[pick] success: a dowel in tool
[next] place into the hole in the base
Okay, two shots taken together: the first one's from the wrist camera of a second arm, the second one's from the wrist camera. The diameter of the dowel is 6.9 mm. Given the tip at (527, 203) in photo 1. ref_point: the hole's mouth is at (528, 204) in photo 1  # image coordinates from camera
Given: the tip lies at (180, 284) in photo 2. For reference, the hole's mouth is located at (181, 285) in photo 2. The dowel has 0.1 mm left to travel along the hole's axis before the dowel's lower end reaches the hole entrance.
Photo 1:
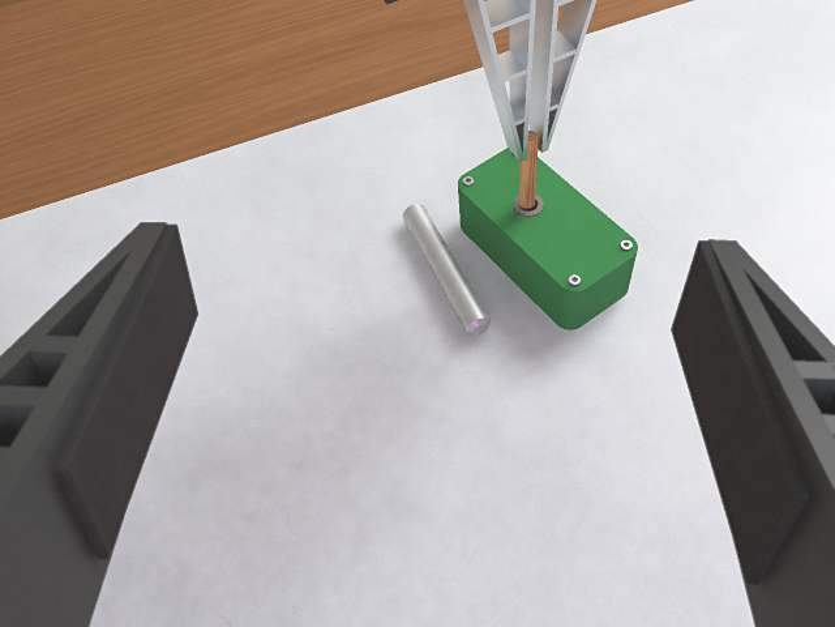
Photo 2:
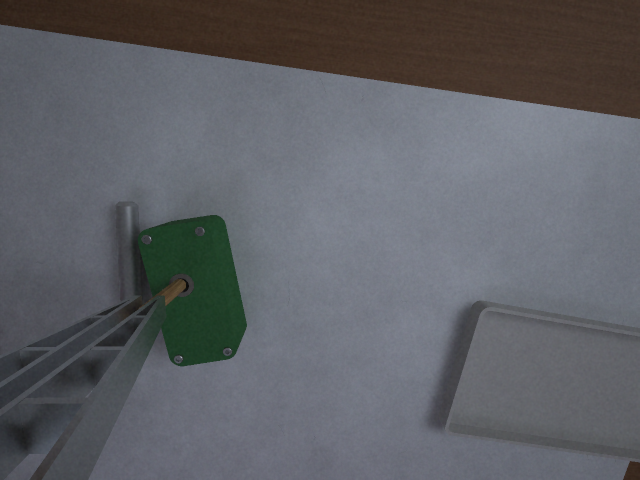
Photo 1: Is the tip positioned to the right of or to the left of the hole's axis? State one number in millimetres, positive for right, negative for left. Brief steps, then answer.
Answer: Tip at (527, 203), hole at (528, 204)
Gap along the axis ≈ 0.1 mm
Pushed straight in, it lands at (527, 203)
Its miss has a component of 1.6 px left
Scale that way ≈ 2.32 px/mm
Offset = 1.6 / 2.32 = 0.7 mm
Final answer: -0.7
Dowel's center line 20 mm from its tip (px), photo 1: (528, 171)
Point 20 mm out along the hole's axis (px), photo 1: (530, 171)
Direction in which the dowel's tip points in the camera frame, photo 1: [0.09, 0.55, 0.83]
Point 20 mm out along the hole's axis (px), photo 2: (164, 299)
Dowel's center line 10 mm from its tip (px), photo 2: (172, 291)
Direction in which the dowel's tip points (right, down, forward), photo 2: [-0.03, -0.20, 0.98]
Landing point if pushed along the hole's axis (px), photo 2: (180, 284)
